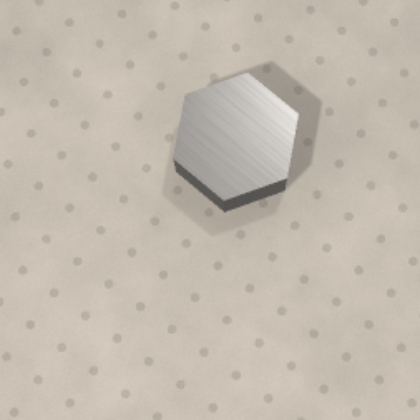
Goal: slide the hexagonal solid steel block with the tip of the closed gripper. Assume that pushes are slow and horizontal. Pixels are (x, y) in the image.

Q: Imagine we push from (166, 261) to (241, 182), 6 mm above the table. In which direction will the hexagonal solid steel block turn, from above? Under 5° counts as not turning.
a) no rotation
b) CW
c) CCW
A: c
